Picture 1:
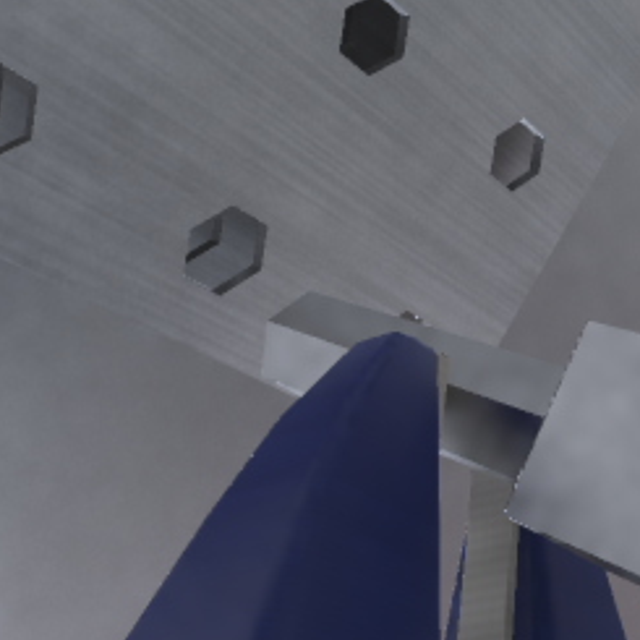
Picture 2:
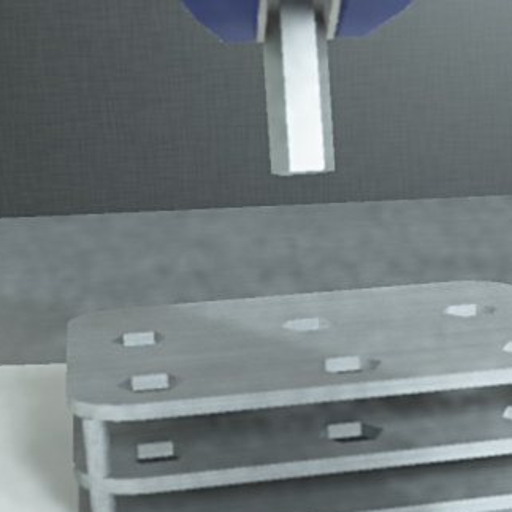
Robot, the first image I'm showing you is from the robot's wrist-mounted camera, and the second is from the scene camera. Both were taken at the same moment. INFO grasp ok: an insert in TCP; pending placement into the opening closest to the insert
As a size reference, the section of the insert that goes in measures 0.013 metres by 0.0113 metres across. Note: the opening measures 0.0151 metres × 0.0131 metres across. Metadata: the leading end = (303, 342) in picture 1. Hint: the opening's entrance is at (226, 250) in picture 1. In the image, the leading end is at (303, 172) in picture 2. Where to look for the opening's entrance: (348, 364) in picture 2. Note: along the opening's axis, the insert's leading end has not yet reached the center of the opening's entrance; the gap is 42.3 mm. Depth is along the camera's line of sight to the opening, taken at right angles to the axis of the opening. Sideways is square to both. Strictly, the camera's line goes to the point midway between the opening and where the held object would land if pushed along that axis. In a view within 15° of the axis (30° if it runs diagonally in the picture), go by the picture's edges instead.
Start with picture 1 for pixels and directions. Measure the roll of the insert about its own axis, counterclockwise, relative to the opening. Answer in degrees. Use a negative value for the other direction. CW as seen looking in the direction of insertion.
-2

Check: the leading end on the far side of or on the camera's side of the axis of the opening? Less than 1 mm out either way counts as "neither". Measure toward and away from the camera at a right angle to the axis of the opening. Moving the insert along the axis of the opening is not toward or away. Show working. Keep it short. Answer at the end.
Picture 1: leading end at (303, 342), opening at (226, 250)
Picture 2: leading end at (303, 172), opening at (348, 364)
Let g be the gap along the axis, d the offset away from picture 1's camera, and s the offset downward in picture 1
s ≈ 4.4 mm
In picture 1 it looks 14.4 mm out along the axis: 0.52 g + 0.85 d - 0.02 s = 14.4
In picture 2 it looks 39.5 mm out along the axis: 0.97 g + 0.04 d - 0.25 s = 39.5
Solving: g = 42.2 mm, d = -8.8 mm
=> camera's side

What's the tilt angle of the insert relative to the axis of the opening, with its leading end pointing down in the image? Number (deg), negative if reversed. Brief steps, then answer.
Leading end at (303, 342)
50 mm back along its center line: (613, 453)
If it were straight, that would be at (575, 534)
The difference has a component of 88.2 px up in the image
At about 11.45 px/mm, that's 88.2 / 11.45 = 7.7 mm
Its back end leans asin(7.7 / 50) = 9° that way, so its leading end points down in the image
=> 9
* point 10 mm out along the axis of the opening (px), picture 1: (255, 269)
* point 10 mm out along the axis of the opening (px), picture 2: (347, 319)
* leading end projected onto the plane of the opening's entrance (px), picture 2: (311, 372)
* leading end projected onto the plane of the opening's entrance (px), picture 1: (167, 246)
